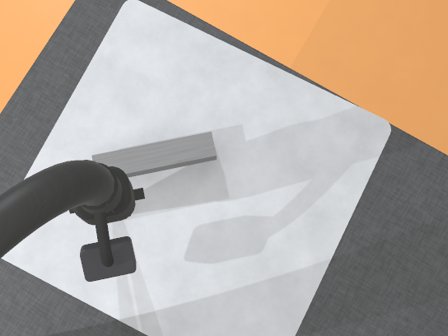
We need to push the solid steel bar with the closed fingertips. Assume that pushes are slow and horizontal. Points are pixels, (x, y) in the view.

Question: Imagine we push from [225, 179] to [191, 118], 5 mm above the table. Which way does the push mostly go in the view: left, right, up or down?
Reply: up

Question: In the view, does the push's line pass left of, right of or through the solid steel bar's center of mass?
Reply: Right of it

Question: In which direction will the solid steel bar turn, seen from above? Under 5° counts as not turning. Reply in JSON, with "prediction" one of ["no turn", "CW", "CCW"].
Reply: {"prediction": "CCW"}
